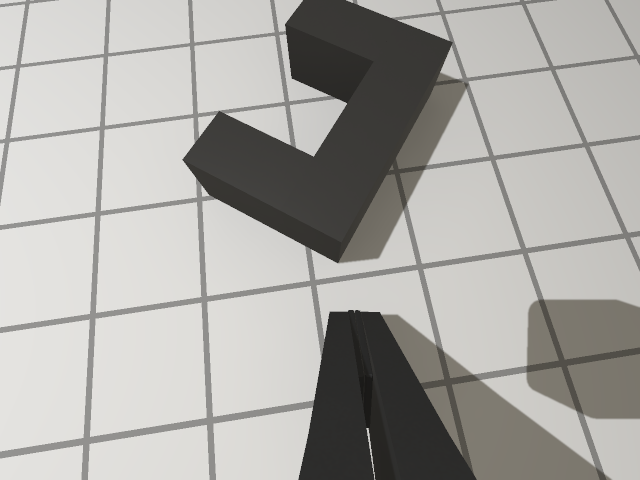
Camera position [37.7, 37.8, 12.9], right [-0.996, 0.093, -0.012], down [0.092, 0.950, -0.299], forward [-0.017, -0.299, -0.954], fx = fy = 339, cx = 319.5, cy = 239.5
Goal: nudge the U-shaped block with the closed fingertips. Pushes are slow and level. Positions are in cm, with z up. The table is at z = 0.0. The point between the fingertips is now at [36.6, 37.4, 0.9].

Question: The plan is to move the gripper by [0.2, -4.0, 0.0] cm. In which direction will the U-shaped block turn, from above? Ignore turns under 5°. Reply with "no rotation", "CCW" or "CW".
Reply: no rotation
